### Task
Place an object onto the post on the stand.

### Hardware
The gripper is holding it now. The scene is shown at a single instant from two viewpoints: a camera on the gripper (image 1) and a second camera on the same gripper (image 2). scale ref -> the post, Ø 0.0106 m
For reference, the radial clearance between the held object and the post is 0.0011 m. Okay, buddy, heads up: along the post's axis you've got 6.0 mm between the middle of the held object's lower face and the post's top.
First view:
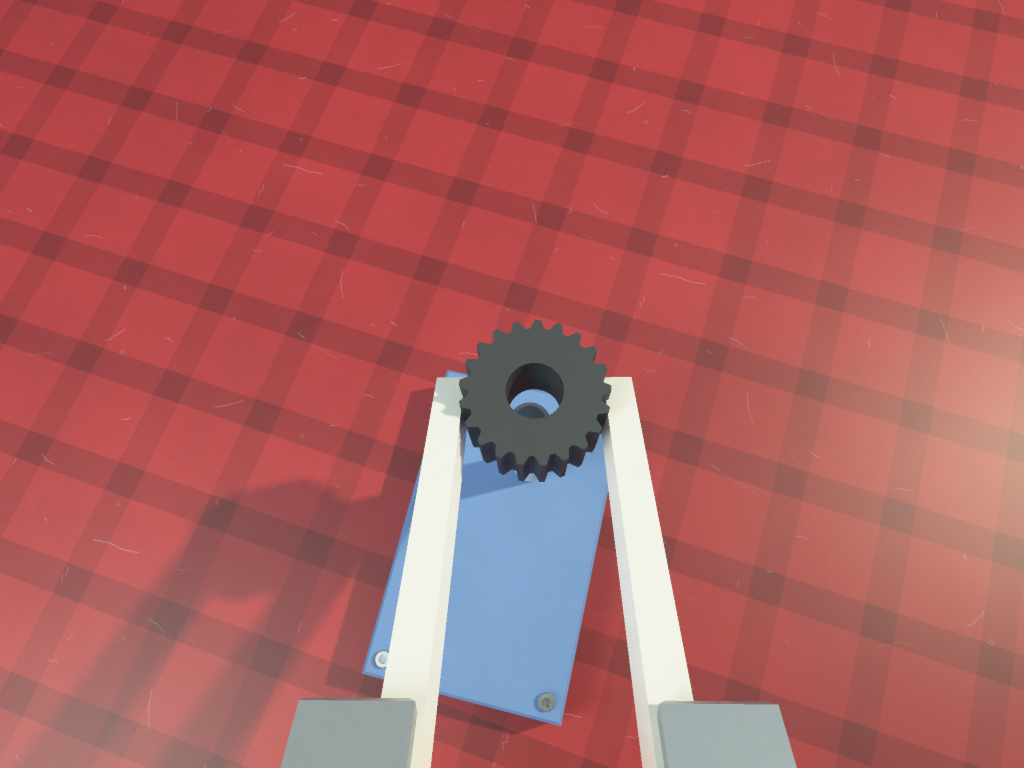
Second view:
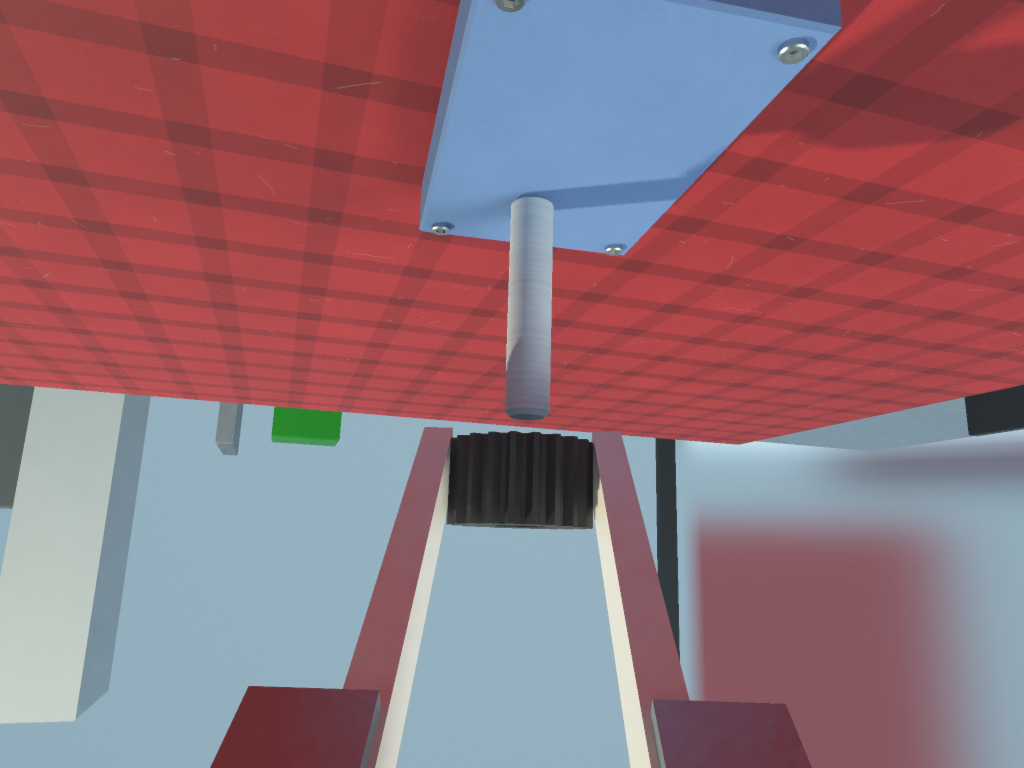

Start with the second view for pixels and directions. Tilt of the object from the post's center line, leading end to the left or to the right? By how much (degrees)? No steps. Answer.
0°
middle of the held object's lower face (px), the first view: [534, 414]
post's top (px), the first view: [529, 421]
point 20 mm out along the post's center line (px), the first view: [529, 397]
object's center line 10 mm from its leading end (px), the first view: [534, 402]
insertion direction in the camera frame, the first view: [0.03, 0.31, 0.95]
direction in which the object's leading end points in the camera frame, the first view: [0.03, 0.31, 0.95]
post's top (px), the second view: [527, 417]
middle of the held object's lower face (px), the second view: [521, 442]
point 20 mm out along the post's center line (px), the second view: [524, 503]
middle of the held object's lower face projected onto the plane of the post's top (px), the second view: [522, 417]
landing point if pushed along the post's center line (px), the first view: [534, 420]
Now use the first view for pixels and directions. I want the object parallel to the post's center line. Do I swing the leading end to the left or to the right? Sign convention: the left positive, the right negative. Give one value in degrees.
0
